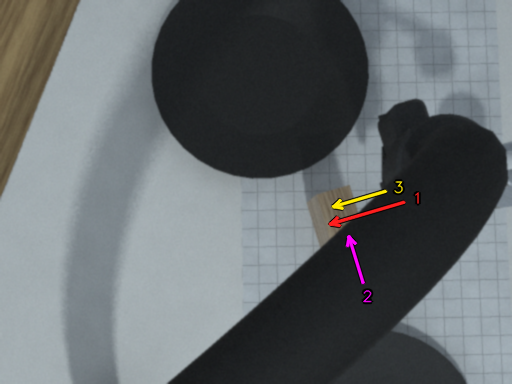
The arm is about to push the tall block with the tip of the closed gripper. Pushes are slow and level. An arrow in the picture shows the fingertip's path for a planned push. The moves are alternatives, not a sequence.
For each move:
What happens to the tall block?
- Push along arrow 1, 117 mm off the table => It starts to tip over.
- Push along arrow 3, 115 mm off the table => It starts to tip over.
